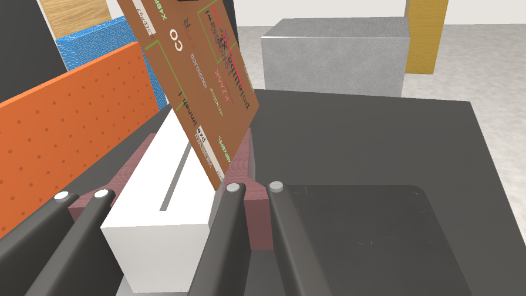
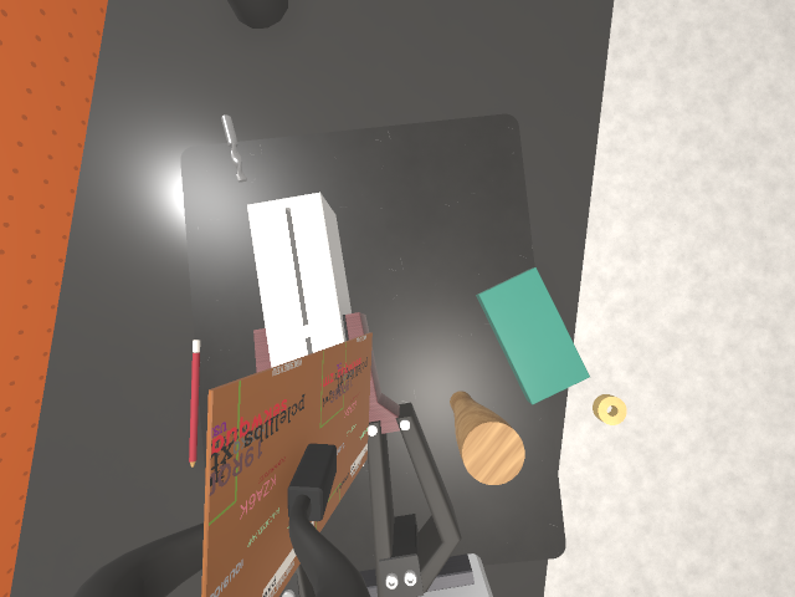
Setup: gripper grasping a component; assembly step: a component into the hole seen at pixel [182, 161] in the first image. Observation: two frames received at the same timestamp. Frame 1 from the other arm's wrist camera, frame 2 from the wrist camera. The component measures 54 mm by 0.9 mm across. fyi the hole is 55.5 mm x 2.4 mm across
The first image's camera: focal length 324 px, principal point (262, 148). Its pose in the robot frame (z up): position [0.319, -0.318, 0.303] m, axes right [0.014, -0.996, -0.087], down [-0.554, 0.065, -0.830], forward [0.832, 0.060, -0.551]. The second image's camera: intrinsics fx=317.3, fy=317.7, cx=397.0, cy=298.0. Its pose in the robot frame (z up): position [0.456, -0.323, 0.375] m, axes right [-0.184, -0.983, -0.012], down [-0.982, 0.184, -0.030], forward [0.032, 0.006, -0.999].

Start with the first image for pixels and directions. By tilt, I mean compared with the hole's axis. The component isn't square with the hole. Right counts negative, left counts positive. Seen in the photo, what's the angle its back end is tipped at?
12°
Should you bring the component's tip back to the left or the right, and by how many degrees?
The left, 12°
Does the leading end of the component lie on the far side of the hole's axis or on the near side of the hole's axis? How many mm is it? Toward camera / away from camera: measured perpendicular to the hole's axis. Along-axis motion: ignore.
near side, 7.5 mm
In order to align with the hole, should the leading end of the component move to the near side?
no
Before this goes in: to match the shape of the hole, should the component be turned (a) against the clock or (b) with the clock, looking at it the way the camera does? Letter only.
a
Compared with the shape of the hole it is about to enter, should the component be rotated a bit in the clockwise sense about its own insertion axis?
No
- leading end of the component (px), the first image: (241, 141)
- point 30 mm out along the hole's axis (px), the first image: (163, 91)
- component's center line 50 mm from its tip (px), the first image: (184, 5)
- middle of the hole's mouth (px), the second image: (317, 398)
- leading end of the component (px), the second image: (368, 395)
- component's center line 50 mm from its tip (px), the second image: (311, 451)
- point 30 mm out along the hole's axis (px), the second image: (294, 420)
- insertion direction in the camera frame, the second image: [0.01, 0.04, 1.00]
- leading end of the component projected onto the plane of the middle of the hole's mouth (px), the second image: (370, 390)
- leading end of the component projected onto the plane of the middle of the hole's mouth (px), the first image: (243, 159)
